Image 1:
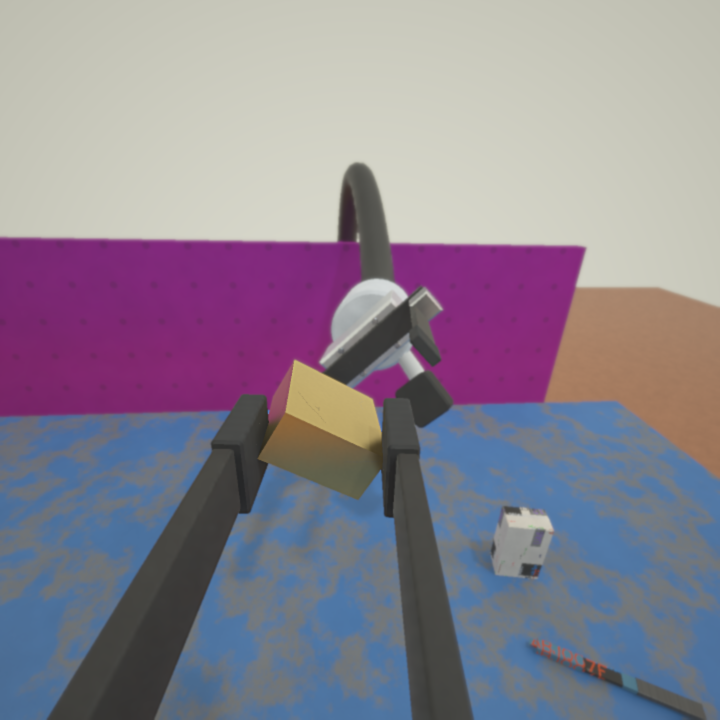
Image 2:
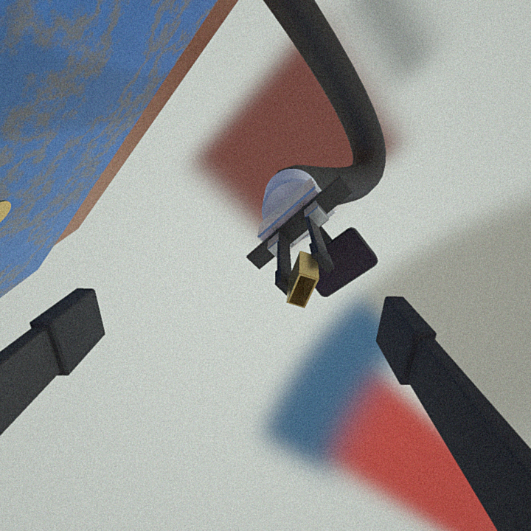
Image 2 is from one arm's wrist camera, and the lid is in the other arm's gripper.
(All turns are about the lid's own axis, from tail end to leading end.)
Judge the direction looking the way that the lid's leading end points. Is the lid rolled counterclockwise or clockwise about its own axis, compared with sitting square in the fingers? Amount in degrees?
30° clockwise

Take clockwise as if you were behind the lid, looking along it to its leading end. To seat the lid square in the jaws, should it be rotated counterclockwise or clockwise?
counterclockwise

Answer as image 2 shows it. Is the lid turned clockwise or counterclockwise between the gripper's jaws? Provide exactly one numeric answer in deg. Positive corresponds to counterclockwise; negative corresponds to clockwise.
30

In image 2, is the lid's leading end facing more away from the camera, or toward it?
toward

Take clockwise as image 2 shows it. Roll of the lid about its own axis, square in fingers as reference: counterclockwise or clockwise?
counterclockwise
